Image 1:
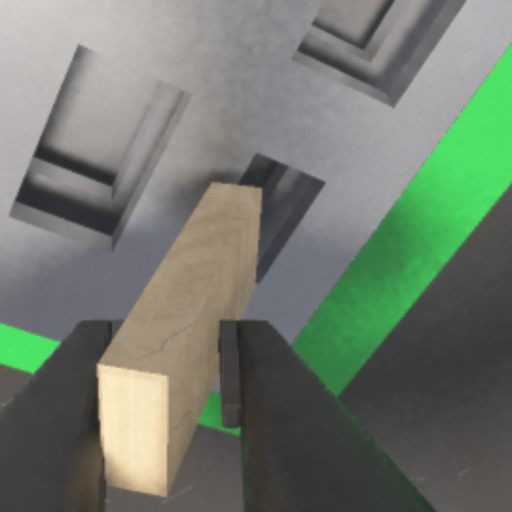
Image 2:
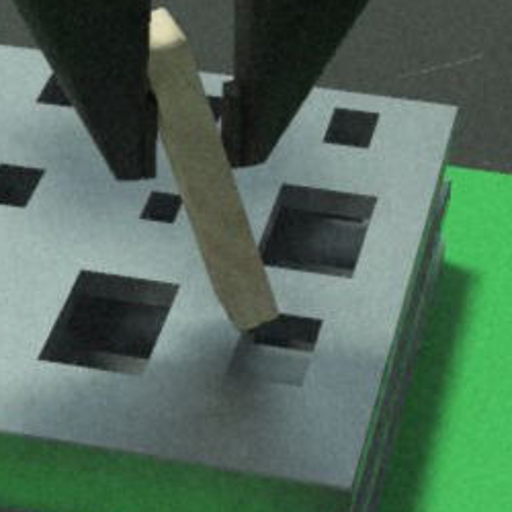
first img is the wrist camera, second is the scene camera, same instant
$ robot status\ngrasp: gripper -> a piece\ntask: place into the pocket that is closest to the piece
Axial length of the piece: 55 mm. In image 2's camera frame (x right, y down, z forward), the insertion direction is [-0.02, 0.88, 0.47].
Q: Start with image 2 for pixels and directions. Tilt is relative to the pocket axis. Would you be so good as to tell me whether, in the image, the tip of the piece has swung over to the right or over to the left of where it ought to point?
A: It has swung 20° over to the right.

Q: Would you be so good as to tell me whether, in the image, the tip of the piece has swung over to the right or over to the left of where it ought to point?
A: It has swung 20° over to the right.

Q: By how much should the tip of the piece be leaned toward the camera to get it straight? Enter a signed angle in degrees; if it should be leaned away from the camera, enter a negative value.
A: -2°

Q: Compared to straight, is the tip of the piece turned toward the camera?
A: Yes

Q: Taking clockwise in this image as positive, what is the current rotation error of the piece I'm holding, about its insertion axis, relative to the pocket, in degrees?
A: -26°

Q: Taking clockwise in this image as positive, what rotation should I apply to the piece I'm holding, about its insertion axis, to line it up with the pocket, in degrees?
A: +26°

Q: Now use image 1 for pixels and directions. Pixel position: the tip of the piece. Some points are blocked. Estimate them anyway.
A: [234, 234]

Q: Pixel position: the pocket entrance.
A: [257, 222]

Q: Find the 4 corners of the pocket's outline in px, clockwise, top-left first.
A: [256, 152], [326, 182], [259, 284], [193, 259]

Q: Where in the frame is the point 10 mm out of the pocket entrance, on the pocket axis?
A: [265, 255]

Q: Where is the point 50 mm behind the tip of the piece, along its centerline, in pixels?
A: [145, 410]

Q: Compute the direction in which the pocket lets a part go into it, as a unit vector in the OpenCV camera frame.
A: [-0.05, -0.67, 0.74]

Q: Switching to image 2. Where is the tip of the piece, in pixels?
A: [247, 305]

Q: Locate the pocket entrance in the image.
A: [275, 346]

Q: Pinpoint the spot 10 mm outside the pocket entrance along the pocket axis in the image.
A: [278, 298]

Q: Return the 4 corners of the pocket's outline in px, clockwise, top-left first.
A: [249, 308], [323, 319], [301, 387], [224, 375]

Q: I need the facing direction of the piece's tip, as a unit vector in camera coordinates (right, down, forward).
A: [0.32, 0.87, 0.38]

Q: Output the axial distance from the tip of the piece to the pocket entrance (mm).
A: 7.4 mm

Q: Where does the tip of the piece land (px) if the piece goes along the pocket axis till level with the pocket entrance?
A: [245, 341]

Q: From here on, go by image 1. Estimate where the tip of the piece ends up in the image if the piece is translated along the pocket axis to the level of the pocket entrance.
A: [230, 210]

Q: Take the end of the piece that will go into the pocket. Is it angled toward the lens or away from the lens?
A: Away from the lens

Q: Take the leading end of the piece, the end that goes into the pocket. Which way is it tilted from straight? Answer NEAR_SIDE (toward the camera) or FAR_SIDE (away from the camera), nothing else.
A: FAR_SIDE
